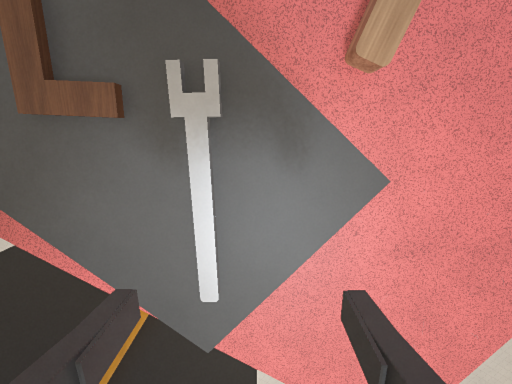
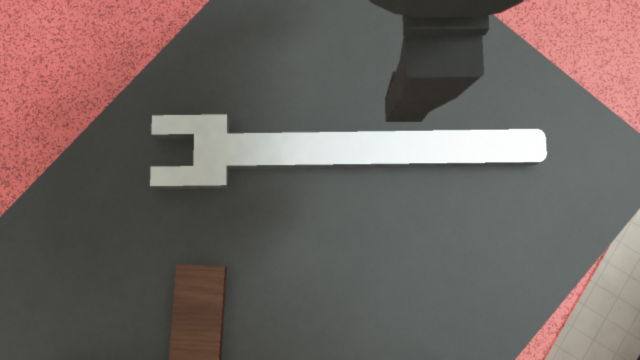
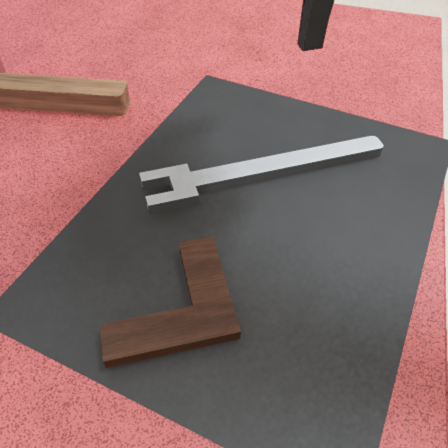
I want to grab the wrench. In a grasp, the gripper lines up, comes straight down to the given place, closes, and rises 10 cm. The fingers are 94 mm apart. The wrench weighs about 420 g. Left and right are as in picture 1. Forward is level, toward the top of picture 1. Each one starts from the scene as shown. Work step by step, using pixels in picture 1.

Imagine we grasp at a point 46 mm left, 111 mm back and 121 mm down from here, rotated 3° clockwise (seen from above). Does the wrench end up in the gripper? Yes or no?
Open fingertips: (164, 308) and (251, 313)
Their height above the table: 3 mm
Way in: clear.
Between the pads: nothing. They close 10 mm to the side of it.
Answer: No

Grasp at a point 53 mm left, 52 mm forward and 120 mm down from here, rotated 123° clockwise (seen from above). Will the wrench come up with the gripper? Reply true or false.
Open fingertips: (167, 201) and (216, 113)
Their height above the table: 4 mm
Way in: a finger hits the wrench at (208, 106).
Answer: false

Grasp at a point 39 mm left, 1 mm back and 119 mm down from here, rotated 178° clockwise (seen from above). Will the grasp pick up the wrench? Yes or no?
Open fingertips: (160, 217) and (258, 213)
Their height above the table: 5 mm
Way in: clear.
The fingers overlap it by 6 mm from their tips.
Width at the pads: 18 mm
Once gripped, the pads press on it head-on.
Weight: about 420 g
Center of mass: (202, 184), 31 mm horizontally from the middle of where it's gripped
The pads can hold that.
Answer: Yes

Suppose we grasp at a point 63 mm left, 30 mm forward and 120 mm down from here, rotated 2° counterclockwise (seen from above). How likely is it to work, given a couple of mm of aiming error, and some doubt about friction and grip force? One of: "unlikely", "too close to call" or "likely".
Open fingertips: (131, 185) and (232, 181)
Their height above the table: 5 mm
Way in: clear.
The fingers overlap it by 7 mm from their tips.
Width at the pads: 18 mm
Once gripped, the pads press on it head-on.
Weight: about 420 g
Center of mass: (202, 184), 1 mm horizontally from the middle of where it's gripped
The pads can hold that.
Answer: likely

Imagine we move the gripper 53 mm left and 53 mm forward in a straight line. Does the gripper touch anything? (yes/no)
Path of the gripper's tip: (239, 303) to (109, 192)
Height above the table: 124 mm to 124 mm
Nothing is in the way.
Answer: no

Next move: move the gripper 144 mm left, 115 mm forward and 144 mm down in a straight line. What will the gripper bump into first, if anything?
Path of the gripper's tip: (239, 303) to (96, 88)
Height above the table: 124 mm to -19 mm
After 185 mm, a finger hits the wrench at (169, 103).
Answer: The wrench
